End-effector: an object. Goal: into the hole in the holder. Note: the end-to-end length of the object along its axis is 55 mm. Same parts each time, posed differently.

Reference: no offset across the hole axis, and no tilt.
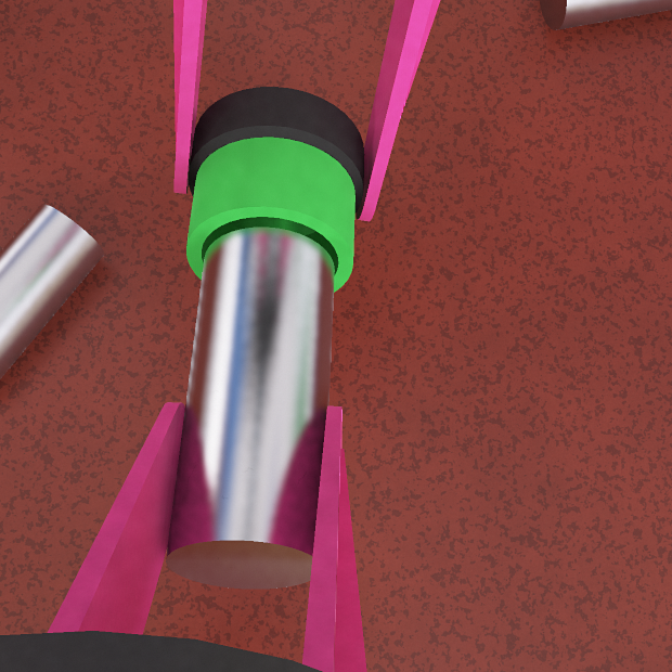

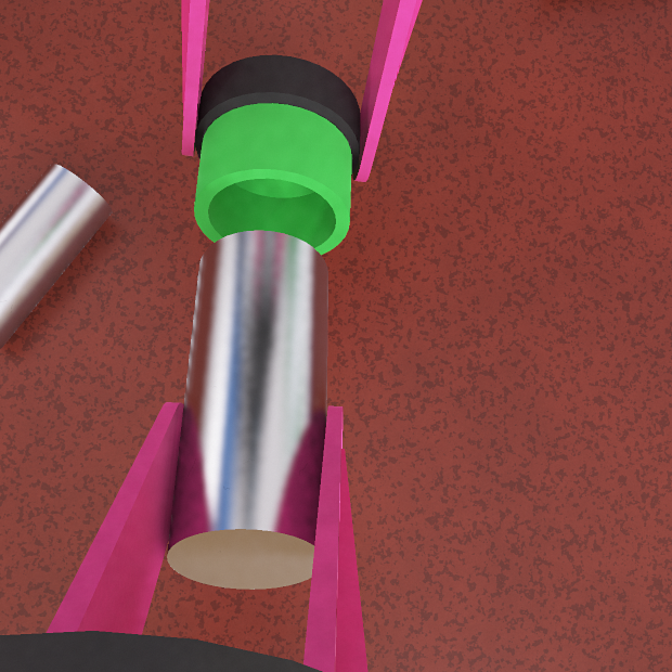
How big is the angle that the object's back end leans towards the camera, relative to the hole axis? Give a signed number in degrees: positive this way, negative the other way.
7
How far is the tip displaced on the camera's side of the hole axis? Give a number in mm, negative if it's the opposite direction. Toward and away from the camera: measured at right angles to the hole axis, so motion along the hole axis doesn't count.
5
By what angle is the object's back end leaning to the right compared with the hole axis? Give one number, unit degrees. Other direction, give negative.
1
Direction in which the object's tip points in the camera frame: [-0.02, -0.83, 0.55]

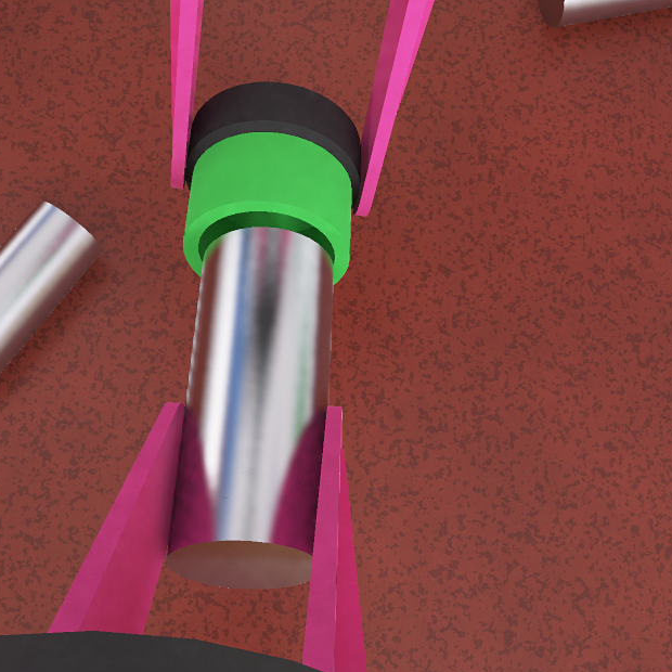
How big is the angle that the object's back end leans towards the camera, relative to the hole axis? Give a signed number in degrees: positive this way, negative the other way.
0
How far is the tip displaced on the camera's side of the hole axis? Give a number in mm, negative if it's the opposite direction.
0
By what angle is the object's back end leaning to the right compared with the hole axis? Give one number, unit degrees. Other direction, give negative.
0
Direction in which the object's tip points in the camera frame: [0.00, -0.87, 0.49]

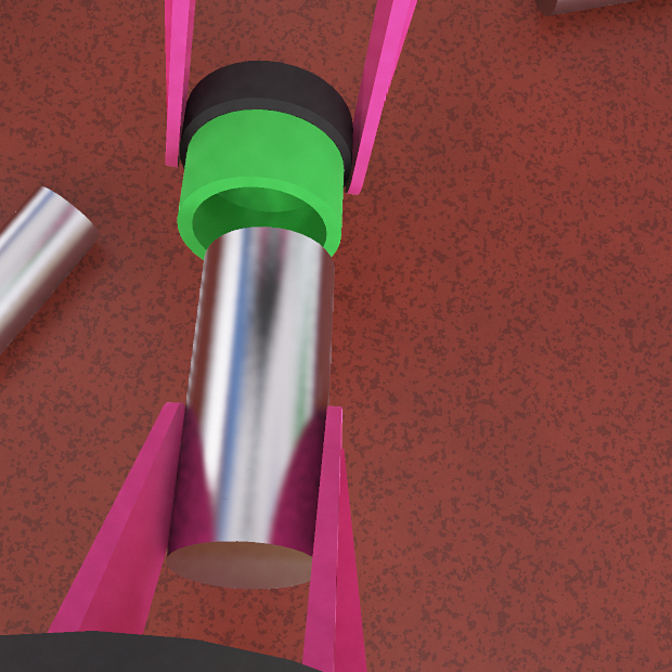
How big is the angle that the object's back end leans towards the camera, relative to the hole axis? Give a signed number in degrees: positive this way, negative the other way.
0
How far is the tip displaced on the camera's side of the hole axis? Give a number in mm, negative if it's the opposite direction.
1
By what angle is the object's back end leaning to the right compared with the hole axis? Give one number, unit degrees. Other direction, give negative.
0
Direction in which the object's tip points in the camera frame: [0.01, -0.87, 0.49]

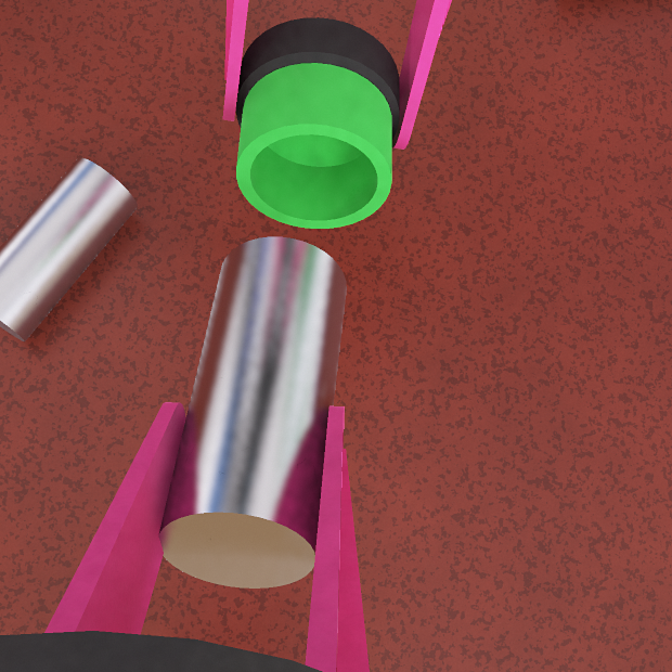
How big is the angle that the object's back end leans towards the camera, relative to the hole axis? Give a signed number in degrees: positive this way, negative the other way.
9
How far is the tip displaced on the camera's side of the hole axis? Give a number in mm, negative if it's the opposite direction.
-3
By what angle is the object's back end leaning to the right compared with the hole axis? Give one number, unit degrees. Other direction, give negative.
-4
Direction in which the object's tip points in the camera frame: [0.06, -0.78, 0.63]
